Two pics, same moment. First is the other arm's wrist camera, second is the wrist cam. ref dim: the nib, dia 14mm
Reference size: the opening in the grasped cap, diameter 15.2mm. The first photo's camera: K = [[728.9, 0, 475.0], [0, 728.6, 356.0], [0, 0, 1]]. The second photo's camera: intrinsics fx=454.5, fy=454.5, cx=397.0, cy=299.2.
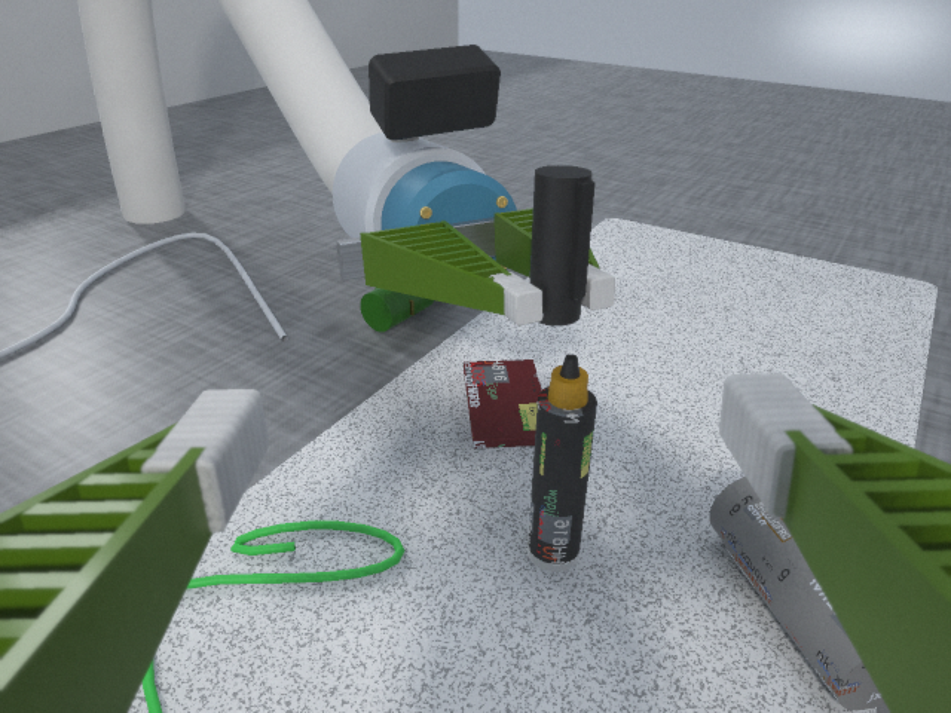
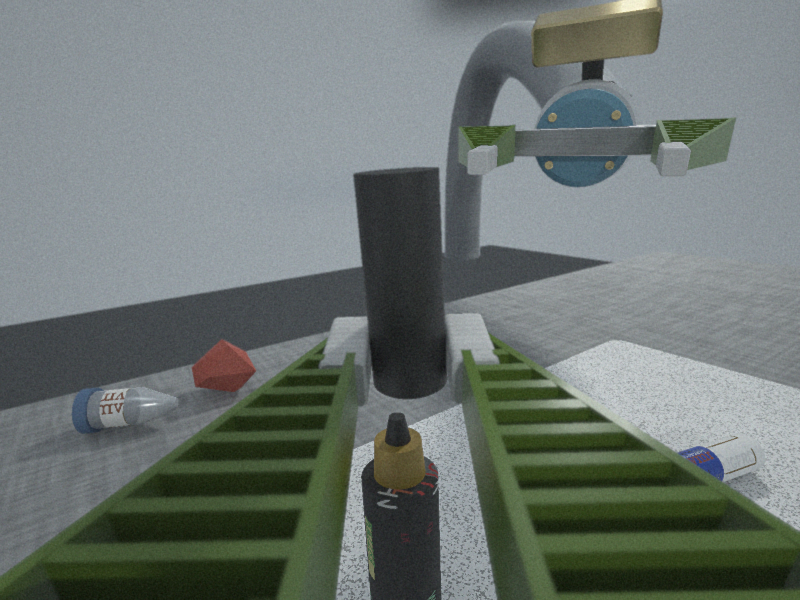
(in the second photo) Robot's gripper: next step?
Swing the grasped cap's top 3 deg away from the camera, pivoting on its lower end. Move the grasped cap 3.8 mm left and 7.0 mm away from the camera. Then slide it straight on.
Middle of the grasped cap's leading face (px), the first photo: (554, 315)
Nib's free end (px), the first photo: (571, 357)
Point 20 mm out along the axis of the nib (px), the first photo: (576, 304)
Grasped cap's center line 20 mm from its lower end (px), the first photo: (557, 258)
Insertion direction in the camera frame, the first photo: [-0.01, 0.86, 0.51]
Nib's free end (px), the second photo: (396, 416)
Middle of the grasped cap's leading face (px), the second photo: (410, 380)
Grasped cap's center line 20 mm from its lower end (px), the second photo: (404, 300)
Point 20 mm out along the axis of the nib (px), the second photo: (393, 344)
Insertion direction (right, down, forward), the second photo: [0.05, 0.96, 0.27]
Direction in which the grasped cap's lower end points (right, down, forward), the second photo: [0.07, 0.94, 0.32]
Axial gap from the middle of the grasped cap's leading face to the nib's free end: 13.4 mm
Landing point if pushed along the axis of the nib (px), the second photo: (412, 430)
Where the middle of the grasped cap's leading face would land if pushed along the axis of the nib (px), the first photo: (551, 349)

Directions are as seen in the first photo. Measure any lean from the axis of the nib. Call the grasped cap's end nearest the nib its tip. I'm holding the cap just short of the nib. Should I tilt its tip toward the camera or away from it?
Away from the camera.

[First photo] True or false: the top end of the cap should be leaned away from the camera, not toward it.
False

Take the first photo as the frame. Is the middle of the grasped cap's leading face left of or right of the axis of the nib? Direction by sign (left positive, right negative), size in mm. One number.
6.9
